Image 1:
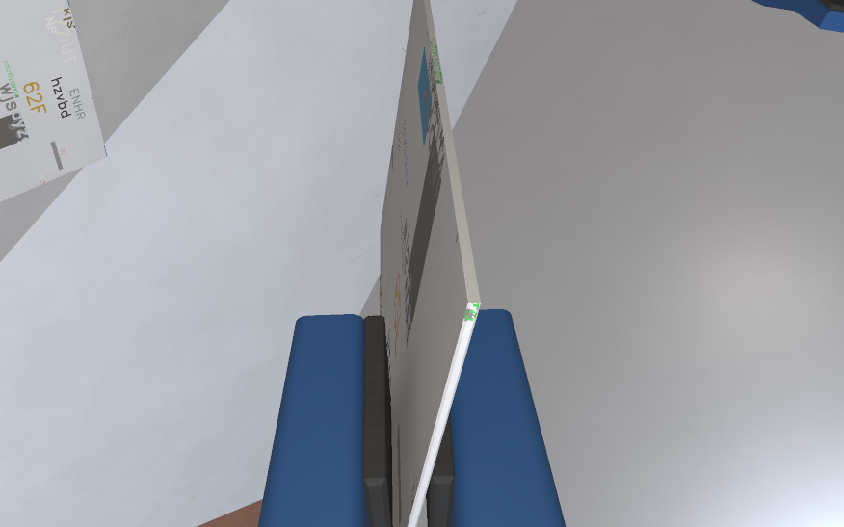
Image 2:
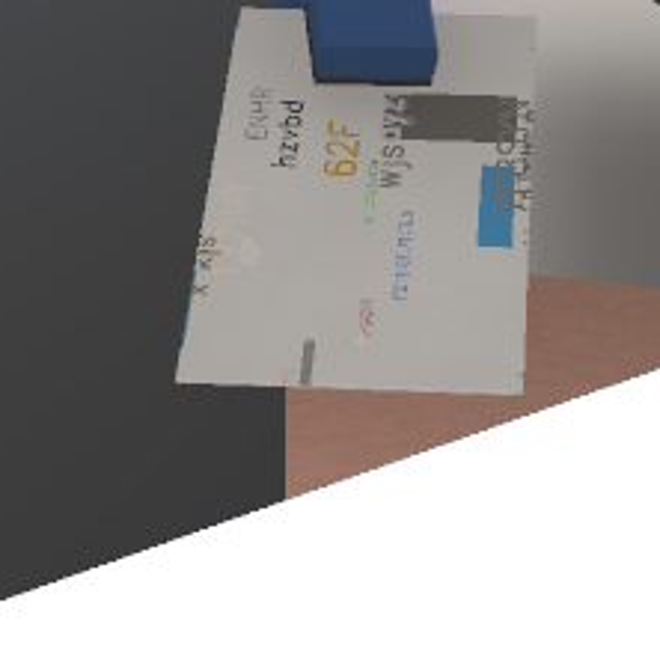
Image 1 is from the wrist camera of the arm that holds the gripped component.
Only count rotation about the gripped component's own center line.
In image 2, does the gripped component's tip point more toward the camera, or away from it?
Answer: toward
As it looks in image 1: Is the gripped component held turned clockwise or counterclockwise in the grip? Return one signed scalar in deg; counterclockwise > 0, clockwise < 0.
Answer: -10
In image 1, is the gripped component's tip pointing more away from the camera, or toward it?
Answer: away
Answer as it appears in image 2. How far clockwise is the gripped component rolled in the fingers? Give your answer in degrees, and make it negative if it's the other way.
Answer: -10
